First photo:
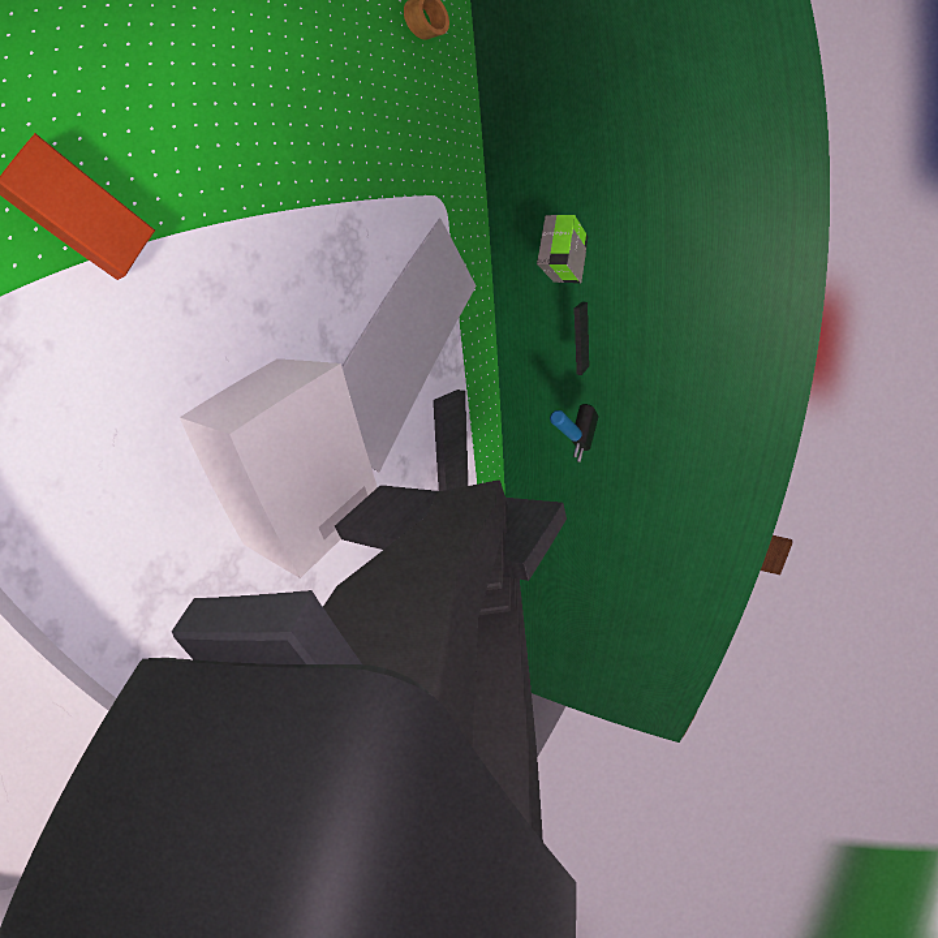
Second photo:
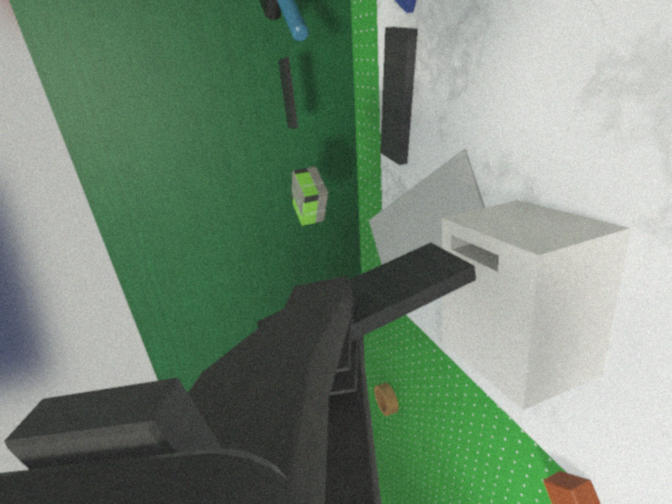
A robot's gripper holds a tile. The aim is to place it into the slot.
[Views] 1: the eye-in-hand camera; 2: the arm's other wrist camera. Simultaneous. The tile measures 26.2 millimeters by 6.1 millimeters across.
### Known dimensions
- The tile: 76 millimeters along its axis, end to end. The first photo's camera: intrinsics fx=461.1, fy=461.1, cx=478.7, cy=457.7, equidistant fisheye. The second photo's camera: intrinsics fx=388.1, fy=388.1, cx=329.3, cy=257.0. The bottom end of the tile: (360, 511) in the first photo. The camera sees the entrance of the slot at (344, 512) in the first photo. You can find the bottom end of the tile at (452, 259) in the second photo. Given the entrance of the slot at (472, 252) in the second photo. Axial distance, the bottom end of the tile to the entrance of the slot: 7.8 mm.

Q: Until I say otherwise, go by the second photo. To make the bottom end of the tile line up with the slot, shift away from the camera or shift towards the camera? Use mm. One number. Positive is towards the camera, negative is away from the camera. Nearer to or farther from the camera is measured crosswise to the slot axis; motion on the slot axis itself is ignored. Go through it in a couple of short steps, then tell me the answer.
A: The second photo: tip at (452, 259), slot at (472, 252)
The first photo: tip at (360, 511), slot at (344, 512)
Let g be the gap along the axis, d the offset away from the second photo's camera, and s the offset downward in the second photo
s ≈ 0.6 mm
In the second photo it looks 7.7 mm out along the axis: 0.81 g + 0.59 d = 7.7
In the first photo it looks -2.5 mm across the axis (down is positive): -0.99 d - 0.15 s = -2.5
Solving: g = 7.7 mm, d = 2.4 mm
Final answer: 2.4

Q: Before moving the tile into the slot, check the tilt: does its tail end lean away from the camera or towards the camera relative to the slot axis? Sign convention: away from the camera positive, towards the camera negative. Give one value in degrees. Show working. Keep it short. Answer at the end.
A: If it were straight, the tile would be seen about 57° from end-on
It's seen about 62° from end-on
Its tail end leans 62 - 57 = 5° away from the camera, so its tip points towards the camera
Final answer: 5

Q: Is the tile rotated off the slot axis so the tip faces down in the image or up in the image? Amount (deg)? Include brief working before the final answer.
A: Tip at (452, 259)
30 mm back along its center line: (383, 292)
If it were straight, that would be at (381, 279)
The difference has a component of 13.1 px down in the image
At about 2.8 px/mm, that's 13.1 / 2.8 = 4.7 mm
Its tail end leans asin(4.7 / 30) = 9° that way, so its tip points up in the image
Final answer: Up, 9°

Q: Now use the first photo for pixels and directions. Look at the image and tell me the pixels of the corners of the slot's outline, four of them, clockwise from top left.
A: (318, 527), (364, 485), (368, 498), (324, 540)

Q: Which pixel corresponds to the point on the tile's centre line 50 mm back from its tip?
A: (470, 529)

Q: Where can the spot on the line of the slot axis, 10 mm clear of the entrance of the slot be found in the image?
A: (363, 519)

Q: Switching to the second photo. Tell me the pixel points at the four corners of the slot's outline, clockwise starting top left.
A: (451, 234), (499, 255), (498, 272), (450, 249)

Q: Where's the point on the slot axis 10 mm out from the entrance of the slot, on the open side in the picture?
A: (450, 258)

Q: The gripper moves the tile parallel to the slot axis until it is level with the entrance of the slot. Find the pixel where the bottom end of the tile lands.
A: (469, 254)

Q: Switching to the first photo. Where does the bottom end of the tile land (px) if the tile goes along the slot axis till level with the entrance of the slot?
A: (346, 506)
